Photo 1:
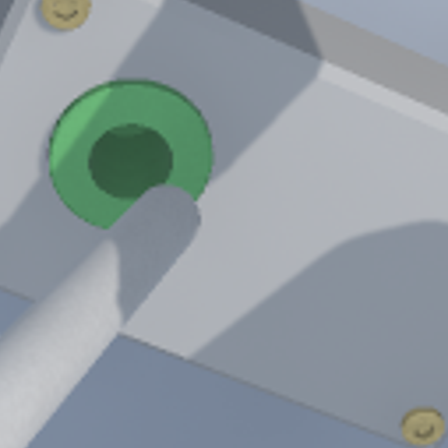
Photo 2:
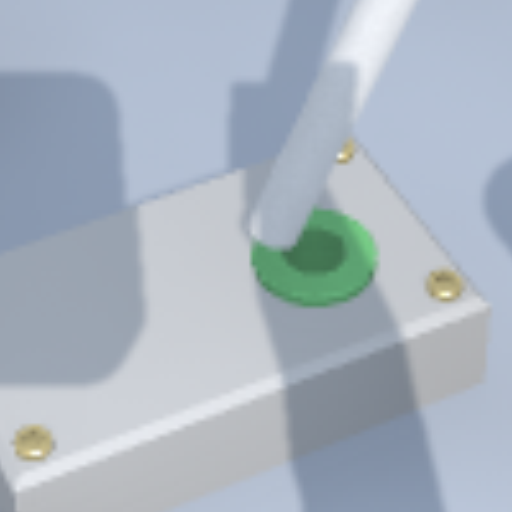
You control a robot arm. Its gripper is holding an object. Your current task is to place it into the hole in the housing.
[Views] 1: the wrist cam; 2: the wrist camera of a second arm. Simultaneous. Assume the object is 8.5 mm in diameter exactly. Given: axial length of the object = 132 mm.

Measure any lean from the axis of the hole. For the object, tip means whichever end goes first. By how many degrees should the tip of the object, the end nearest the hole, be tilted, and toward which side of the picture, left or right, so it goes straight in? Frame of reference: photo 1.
15° to the left
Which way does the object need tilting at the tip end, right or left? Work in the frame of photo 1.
Left
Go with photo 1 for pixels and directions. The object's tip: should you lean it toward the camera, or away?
toward
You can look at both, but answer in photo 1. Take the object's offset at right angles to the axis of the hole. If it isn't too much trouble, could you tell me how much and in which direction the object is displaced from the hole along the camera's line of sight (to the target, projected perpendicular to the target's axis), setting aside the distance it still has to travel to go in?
5.6 mm away from the camera
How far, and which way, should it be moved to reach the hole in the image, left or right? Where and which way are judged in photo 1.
4.0 mm left
